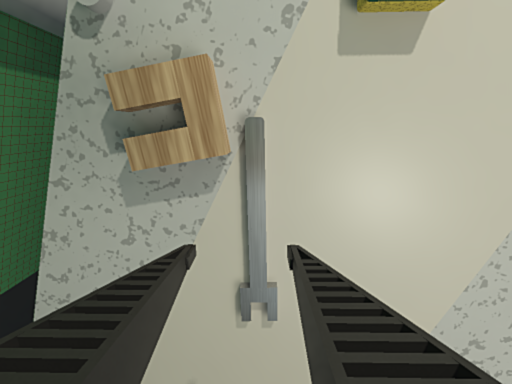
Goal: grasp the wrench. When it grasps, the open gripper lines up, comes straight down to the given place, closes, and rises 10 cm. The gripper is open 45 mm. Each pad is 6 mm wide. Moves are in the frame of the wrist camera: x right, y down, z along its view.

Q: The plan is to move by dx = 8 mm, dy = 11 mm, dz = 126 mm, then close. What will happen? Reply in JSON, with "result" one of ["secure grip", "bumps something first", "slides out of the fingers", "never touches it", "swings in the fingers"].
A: {"result": "secure grip"}

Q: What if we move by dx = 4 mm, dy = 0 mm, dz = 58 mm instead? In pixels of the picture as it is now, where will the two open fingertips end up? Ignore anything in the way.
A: (220, 232) and (283, 232)

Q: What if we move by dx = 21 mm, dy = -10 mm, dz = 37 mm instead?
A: (242, 221) and (313, 221)
